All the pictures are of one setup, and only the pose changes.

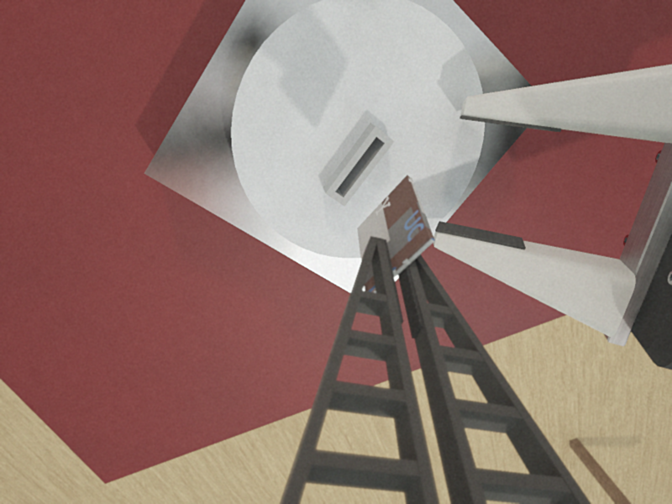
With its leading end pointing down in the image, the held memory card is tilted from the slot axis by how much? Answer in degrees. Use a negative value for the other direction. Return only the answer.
-12
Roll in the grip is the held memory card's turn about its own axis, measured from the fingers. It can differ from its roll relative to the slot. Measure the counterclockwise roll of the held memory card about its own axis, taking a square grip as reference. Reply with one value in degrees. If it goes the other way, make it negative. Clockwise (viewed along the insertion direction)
-21
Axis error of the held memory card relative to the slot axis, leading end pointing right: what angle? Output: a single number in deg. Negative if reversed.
8
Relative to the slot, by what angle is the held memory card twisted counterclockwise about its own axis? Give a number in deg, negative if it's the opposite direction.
2
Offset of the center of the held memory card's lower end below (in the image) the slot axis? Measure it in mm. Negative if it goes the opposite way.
2.4
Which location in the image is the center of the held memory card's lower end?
[383, 203]

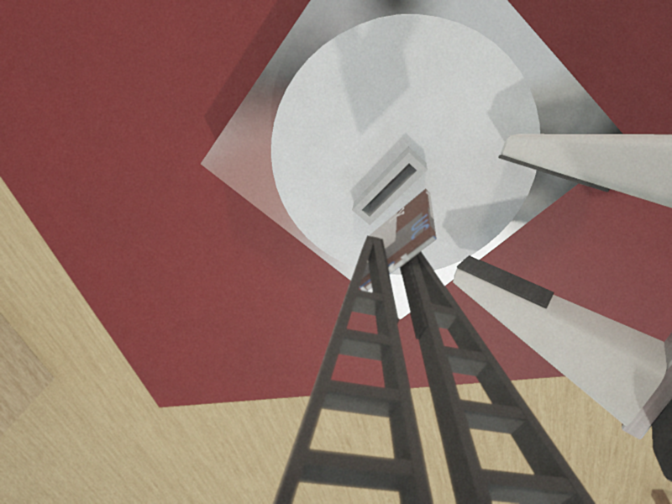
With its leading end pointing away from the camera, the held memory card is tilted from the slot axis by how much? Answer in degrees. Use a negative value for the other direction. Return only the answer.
2
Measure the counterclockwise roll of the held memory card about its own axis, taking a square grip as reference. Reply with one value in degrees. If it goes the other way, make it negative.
-28
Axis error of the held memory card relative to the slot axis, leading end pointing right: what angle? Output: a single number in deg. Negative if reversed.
1
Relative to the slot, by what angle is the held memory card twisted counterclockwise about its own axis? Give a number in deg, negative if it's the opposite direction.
-4
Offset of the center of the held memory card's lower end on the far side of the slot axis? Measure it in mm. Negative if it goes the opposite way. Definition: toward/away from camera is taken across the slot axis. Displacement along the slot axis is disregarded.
-3.5
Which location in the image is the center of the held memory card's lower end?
[398, 214]

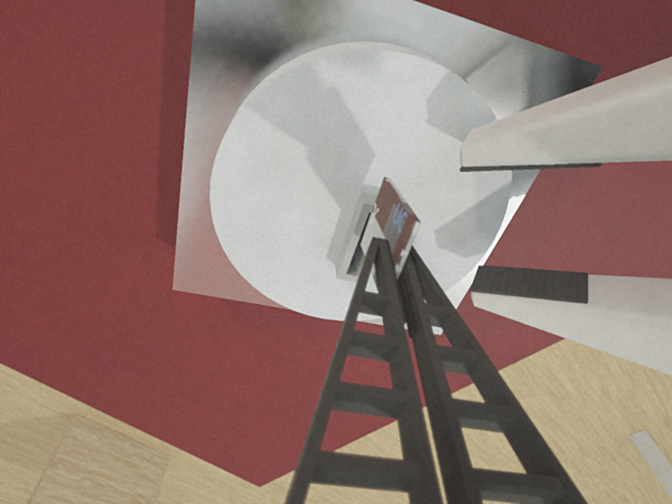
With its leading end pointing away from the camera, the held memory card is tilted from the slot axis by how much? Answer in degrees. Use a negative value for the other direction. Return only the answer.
5
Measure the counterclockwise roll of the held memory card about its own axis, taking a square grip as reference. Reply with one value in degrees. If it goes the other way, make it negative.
0
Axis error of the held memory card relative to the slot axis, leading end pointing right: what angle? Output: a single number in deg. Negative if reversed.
-5
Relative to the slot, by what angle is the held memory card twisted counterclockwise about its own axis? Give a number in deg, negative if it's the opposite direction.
0
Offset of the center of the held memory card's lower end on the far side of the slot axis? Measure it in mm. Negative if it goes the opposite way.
-12.7
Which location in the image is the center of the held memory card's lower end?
[374, 212]

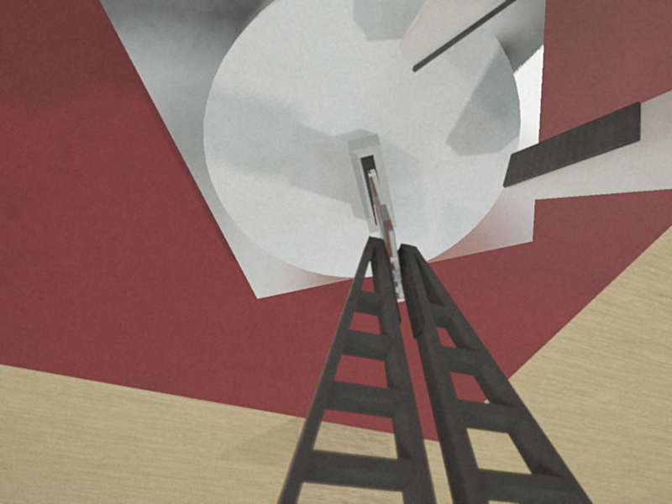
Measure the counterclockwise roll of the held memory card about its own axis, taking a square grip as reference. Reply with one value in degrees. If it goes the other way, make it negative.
28
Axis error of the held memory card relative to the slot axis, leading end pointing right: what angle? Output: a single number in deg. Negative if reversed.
-3
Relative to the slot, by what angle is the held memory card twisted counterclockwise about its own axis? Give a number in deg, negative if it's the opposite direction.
-2
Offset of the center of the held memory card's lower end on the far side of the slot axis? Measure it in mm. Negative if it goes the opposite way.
0.2
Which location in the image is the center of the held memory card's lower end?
[376, 203]

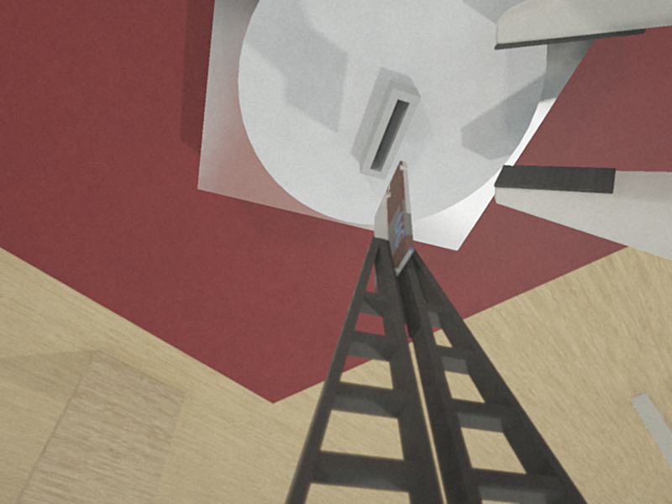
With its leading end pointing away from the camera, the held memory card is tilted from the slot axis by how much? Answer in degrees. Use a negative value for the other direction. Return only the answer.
-10
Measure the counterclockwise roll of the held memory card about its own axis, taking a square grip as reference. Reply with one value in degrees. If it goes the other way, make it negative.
3
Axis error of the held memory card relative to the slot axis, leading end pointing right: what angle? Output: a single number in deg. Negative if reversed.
7
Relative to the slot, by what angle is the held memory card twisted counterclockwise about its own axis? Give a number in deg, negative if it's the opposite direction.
3
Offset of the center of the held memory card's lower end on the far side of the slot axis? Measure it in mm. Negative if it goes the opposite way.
5.0
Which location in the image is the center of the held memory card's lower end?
[389, 190]

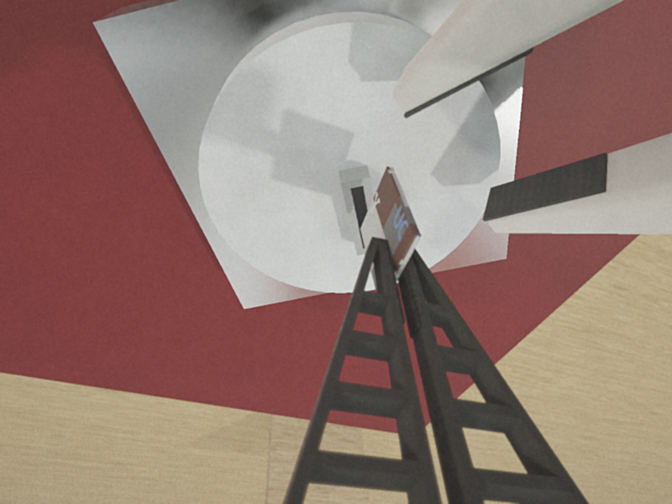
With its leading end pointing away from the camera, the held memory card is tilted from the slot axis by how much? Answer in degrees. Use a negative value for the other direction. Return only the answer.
-3
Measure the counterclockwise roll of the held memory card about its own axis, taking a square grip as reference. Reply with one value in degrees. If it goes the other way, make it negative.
0
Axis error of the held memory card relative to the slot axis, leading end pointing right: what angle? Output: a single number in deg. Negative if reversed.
-2
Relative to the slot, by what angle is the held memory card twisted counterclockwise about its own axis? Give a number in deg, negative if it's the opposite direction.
-28
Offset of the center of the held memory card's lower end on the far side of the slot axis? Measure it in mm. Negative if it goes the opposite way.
-11.4
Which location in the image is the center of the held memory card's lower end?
[375, 199]
